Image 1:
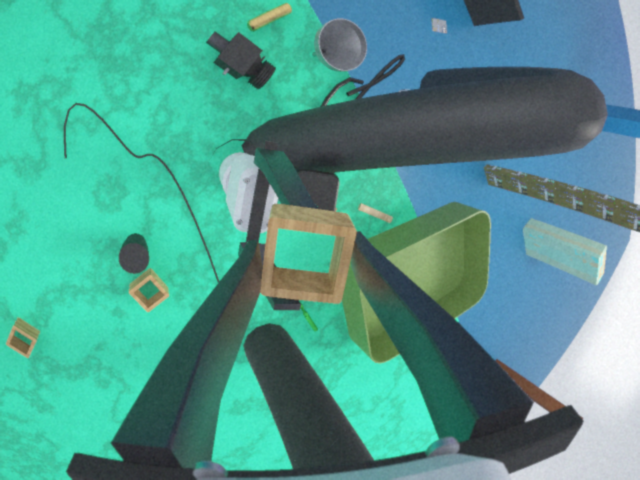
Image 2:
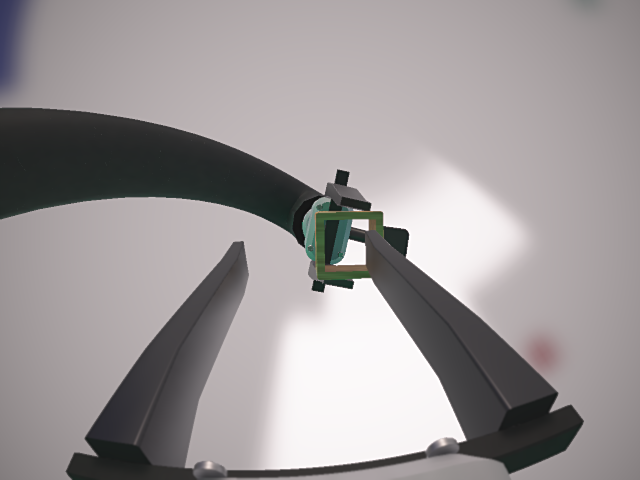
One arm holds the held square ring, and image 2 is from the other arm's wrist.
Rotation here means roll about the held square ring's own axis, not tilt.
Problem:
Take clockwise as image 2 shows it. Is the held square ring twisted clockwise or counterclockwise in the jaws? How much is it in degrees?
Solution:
counterclockwise, 13.1 deg
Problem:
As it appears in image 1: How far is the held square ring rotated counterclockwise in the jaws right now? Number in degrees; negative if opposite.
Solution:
-13.1
